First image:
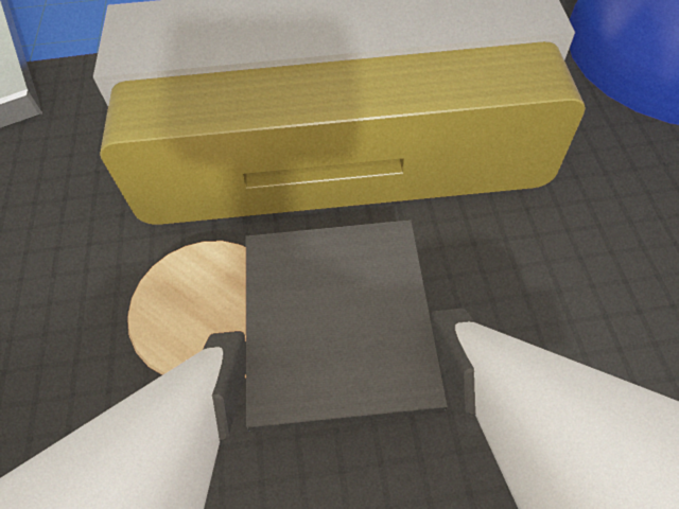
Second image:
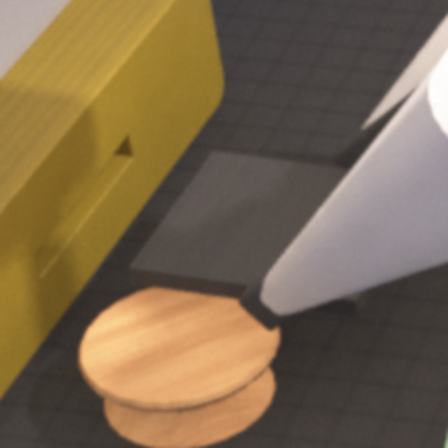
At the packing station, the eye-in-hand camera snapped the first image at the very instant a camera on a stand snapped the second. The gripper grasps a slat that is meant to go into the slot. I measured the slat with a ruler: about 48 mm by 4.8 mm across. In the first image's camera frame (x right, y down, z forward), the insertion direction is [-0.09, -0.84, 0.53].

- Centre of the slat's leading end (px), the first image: (328, 232)
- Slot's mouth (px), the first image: (324, 173)
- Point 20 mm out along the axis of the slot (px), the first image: (329, 225)
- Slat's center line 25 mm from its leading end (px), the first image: (336, 308)
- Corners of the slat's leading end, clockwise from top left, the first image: (245, 235), (410, 219), (409, 228), (248, 244)
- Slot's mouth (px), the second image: (86, 203)
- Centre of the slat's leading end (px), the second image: (173, 215)
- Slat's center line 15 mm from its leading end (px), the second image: (232, 223)
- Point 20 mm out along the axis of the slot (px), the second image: (164, 214)
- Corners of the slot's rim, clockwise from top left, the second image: (128, 134), (133, 157), (41, 277), (35, 253)
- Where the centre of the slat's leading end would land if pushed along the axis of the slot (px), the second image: (85, 203)
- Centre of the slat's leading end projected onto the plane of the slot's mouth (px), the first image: (322, 172)

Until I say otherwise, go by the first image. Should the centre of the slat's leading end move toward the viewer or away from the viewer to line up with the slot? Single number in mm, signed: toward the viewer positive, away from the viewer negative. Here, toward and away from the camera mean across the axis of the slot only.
-0.3

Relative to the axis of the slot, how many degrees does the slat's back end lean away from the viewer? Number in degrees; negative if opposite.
0
